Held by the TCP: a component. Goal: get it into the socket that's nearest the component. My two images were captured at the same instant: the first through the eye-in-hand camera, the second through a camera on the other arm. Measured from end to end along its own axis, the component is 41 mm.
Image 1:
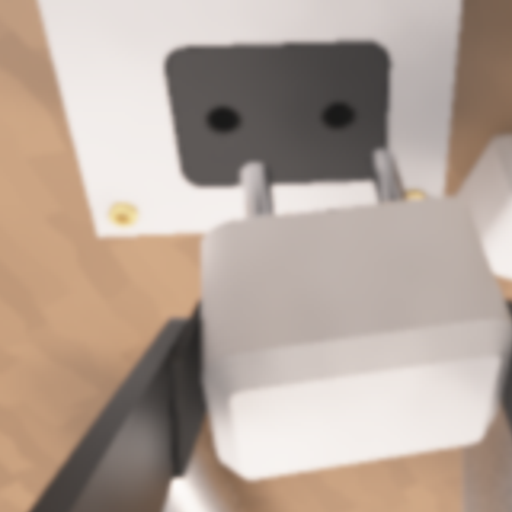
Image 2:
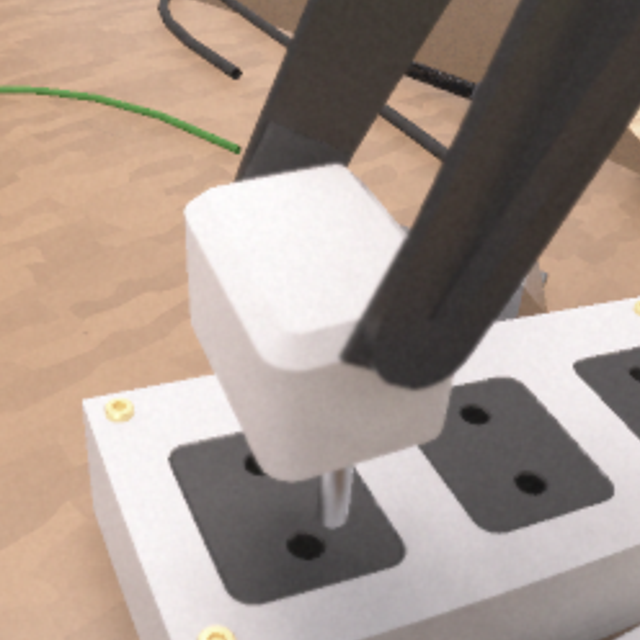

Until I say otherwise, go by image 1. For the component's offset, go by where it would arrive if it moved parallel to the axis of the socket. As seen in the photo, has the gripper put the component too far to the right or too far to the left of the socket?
It has put it too far to the right.
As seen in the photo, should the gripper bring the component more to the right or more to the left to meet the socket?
It should bring it more to the left.
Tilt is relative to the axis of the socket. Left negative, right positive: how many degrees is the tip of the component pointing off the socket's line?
-6°
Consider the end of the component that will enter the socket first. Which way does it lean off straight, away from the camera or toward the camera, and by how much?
Toward the camera, 5°
